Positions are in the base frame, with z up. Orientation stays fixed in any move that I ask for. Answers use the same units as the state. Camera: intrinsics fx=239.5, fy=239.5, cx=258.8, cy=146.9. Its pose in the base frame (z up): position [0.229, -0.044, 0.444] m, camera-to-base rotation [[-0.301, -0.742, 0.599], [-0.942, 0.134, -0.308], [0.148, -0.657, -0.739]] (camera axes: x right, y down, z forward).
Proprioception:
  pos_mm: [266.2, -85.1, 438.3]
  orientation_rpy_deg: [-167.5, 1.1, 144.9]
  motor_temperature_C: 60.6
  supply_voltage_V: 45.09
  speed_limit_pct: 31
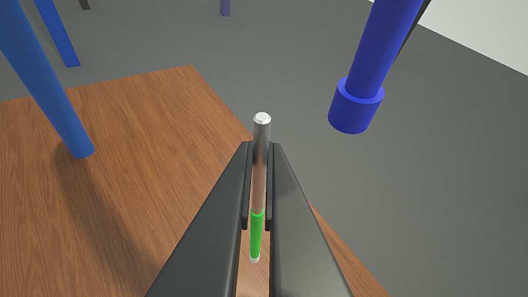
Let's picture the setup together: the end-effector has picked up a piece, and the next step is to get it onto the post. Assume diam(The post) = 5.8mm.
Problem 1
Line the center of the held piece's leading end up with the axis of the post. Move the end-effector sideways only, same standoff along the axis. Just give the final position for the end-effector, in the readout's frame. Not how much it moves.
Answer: [280.6, -65.0, 435.5]
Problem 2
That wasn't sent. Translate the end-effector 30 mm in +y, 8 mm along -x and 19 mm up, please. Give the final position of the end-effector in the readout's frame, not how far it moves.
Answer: [258.2, -55.1, 457.3]
